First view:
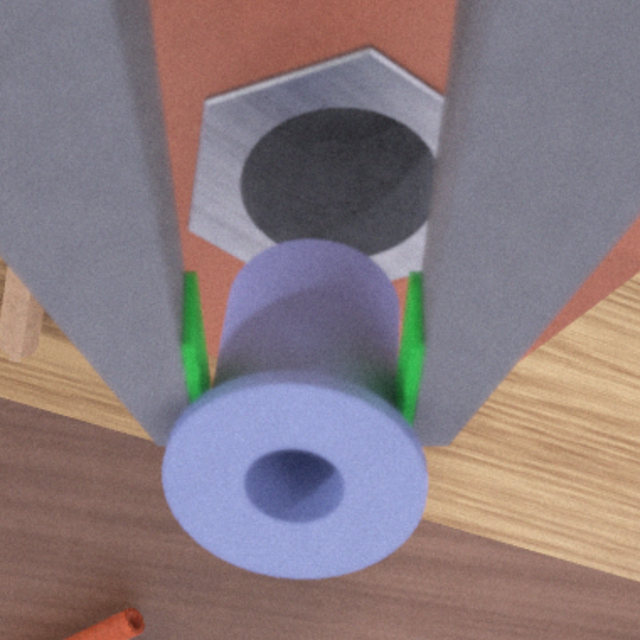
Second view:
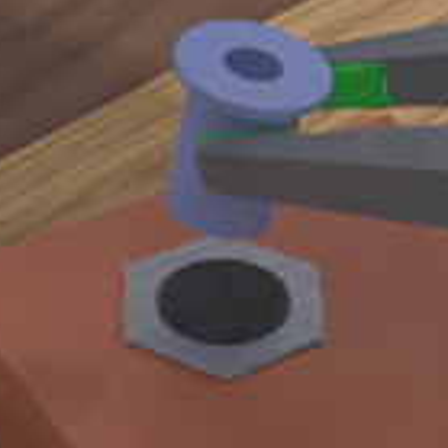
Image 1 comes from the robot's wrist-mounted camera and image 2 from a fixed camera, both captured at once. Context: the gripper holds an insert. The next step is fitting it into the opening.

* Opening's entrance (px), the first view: [340, 187]
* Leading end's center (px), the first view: [313, 310]
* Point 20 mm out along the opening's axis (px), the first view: [343, 305]
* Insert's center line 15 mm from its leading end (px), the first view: [304, 395]
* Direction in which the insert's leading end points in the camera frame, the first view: [0.07, -0.64, 0.76]
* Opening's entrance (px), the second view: [223, 300]
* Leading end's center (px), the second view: [220, 204]
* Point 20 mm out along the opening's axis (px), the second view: [226, 211]
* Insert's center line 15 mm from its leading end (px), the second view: [237, 134]
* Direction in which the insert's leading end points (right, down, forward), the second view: [-0.20, 0.75, 0.63]
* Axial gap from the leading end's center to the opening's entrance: 19 mm
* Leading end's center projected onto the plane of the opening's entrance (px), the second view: [217, 287]
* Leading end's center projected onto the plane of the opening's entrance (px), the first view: [313, 201]
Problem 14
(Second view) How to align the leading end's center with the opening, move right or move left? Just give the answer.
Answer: Right
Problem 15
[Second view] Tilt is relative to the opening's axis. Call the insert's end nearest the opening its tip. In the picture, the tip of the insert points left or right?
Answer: left
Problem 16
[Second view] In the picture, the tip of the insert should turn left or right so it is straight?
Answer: right
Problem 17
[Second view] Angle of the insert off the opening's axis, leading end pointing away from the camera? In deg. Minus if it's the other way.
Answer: -1
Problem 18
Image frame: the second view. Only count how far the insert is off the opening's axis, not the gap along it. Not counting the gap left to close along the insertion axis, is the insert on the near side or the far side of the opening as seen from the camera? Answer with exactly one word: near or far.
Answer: far
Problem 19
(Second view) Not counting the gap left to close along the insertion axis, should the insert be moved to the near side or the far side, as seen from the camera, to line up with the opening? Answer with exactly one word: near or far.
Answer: near
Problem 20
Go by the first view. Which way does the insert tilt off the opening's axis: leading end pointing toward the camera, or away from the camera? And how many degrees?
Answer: 9° away
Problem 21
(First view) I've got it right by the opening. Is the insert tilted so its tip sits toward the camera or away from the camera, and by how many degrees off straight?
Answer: Tip away from the camera, 9°
